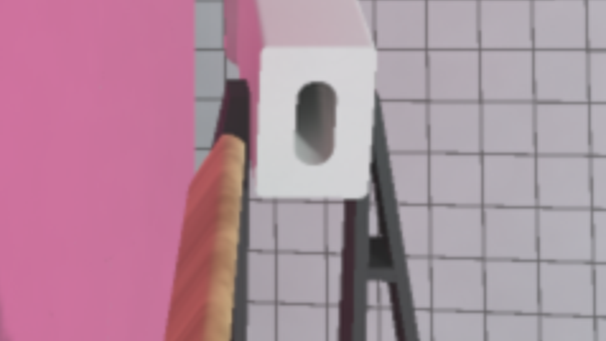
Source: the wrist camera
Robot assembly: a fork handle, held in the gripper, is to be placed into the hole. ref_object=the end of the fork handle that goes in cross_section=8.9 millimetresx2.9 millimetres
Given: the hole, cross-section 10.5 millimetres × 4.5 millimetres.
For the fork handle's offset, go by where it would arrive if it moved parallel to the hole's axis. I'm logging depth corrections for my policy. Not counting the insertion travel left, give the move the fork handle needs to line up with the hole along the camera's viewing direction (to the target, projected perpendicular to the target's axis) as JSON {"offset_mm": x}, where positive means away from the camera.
{"offset_mm": -1.8}

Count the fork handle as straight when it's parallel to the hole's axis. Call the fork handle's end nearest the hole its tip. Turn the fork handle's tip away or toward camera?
toward

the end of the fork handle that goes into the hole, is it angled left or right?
right

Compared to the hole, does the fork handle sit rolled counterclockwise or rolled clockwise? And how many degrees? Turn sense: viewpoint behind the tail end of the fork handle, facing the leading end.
32° clockwise

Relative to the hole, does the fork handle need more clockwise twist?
No.

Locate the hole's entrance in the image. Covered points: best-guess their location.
(315, 123)

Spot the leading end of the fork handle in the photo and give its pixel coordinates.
(218, 154)

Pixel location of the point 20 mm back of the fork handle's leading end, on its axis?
(207, 240)

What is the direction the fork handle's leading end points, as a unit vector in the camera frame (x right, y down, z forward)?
[0.12, -0.27, 0.96]

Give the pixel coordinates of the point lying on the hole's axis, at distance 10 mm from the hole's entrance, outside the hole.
(326, 168)

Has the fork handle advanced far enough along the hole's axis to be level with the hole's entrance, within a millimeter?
yes

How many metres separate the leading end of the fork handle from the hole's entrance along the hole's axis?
0.0003 m

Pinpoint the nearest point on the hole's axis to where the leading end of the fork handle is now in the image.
(315, 124)

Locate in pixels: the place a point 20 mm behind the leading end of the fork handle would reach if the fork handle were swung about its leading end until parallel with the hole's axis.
(227, 252)

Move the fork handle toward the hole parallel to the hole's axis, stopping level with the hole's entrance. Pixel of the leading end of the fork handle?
(218, 152)
